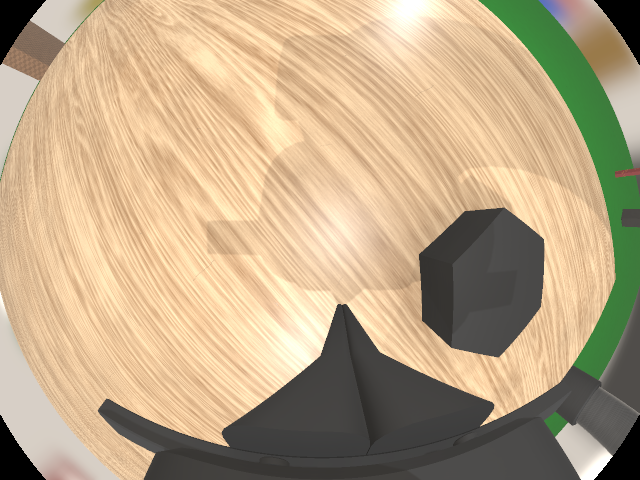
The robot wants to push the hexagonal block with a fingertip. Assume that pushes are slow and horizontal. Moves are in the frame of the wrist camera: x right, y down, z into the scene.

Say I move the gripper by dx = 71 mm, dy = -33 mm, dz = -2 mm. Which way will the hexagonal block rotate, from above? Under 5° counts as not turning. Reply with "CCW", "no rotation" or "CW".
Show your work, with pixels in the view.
The push goes from (341, 309) to (478, 235).
In the view, it goes mostly right.
The center of mass is at (486, 282). Projected to the push's height, it's at (475, 279).
The push's line passes above the center of mass.
Pushing right, above the center of mass, turns it clockwise.
Answer: CW
